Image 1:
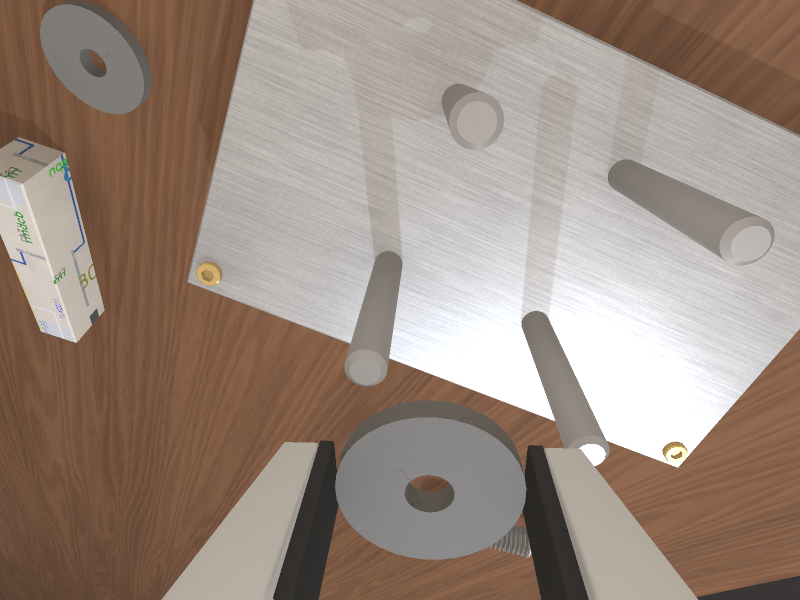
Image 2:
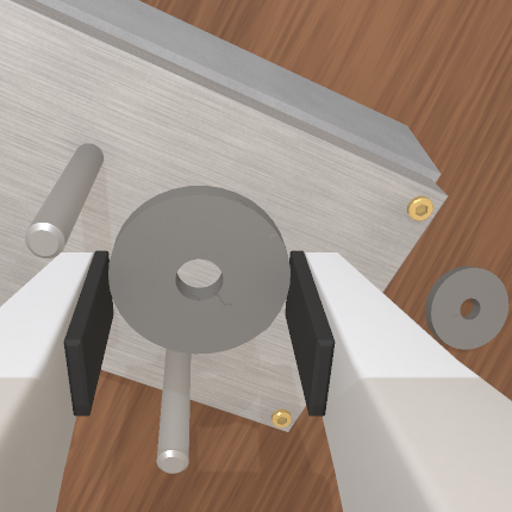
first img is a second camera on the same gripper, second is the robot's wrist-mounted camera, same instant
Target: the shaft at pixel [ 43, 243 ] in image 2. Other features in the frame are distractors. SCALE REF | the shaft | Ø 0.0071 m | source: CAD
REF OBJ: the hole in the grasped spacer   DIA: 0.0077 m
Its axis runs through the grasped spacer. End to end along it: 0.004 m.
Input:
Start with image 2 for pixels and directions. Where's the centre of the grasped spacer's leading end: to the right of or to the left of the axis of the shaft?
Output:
Right
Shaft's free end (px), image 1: (589, 455)
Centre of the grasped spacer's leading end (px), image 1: (429, 473)
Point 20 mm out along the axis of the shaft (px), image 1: (633, 560)
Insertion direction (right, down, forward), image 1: [0.06, -0.42, 0.91]
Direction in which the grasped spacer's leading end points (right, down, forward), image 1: [0.06, -0.42, 0.91]
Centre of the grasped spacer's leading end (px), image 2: (199, 267)
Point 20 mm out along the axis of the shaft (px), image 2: (11, 303)
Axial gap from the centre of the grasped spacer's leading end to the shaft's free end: 7 mm
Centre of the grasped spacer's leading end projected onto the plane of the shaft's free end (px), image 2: (199, 250)
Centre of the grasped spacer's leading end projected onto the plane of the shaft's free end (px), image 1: (429, 445)
